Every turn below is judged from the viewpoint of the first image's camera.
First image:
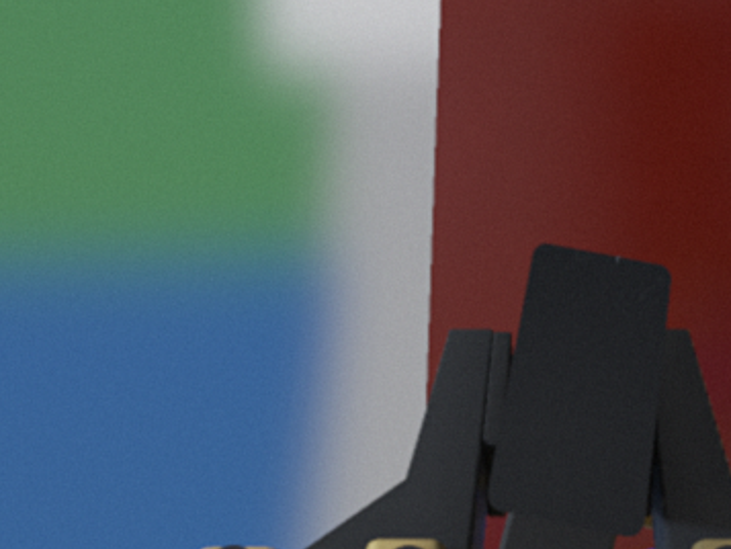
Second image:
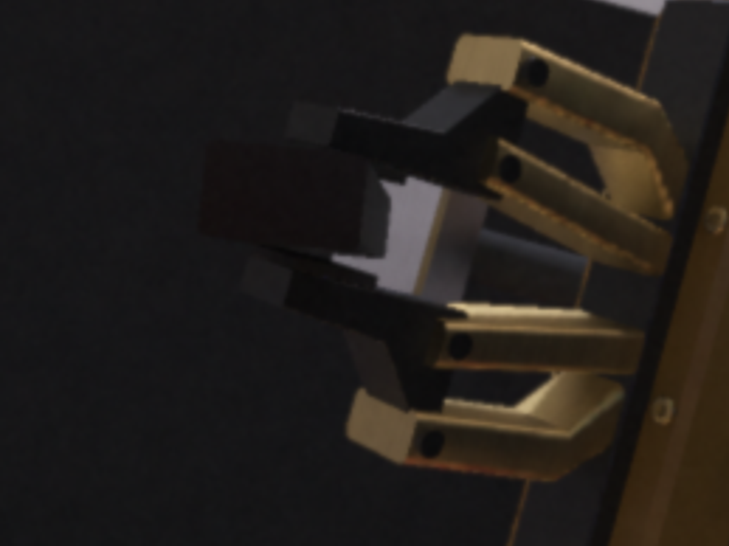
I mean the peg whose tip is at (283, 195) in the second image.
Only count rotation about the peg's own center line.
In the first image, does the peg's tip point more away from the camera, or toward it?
Away
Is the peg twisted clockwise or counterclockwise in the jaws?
Clockwise
